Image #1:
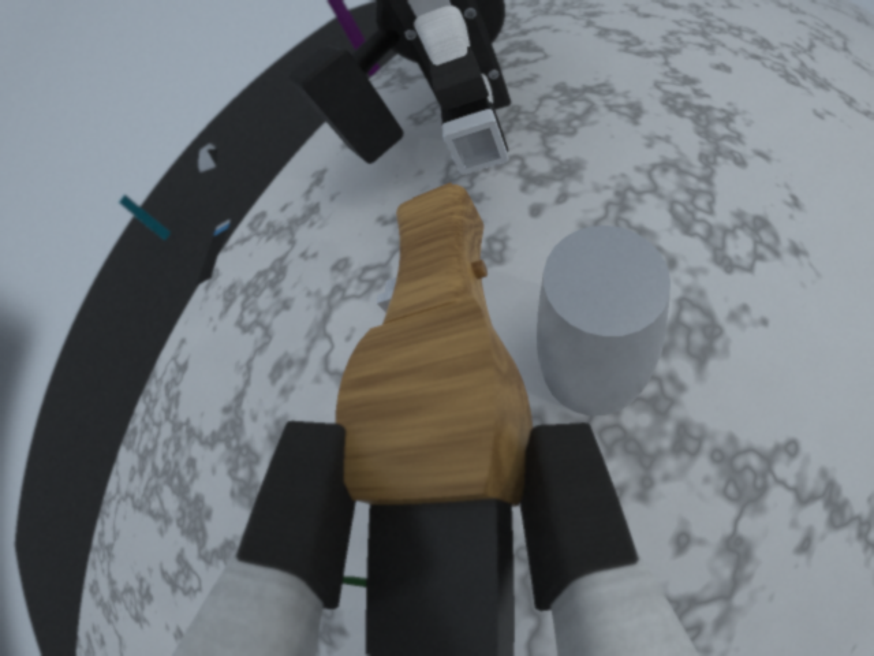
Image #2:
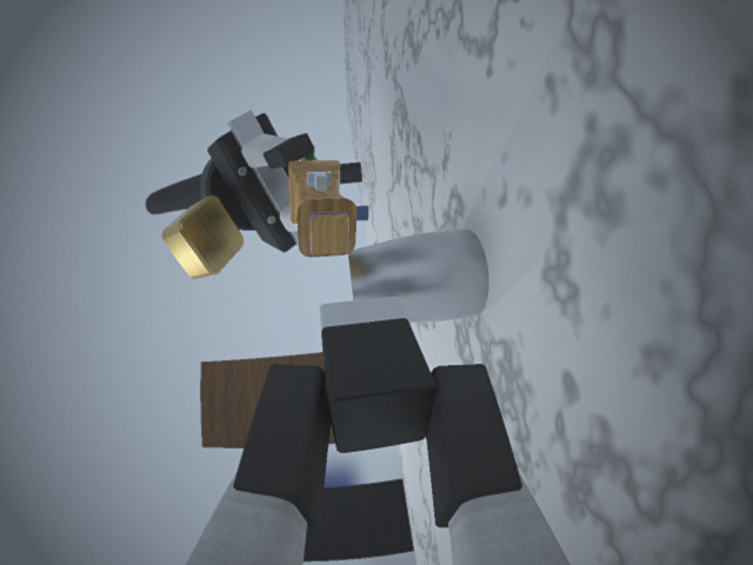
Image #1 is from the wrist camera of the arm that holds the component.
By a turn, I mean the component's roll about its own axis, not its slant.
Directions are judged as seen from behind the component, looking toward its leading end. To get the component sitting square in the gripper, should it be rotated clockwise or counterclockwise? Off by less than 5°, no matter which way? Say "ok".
clockwise
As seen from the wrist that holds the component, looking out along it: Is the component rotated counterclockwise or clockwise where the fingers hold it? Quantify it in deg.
26.4° counterclockwise
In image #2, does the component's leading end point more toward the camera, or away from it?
toward
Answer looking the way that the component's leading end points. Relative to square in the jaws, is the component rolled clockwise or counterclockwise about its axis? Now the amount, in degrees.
26.4° counterclockwise
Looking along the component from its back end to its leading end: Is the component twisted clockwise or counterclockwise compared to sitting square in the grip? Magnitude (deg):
26.4° counterclockwise
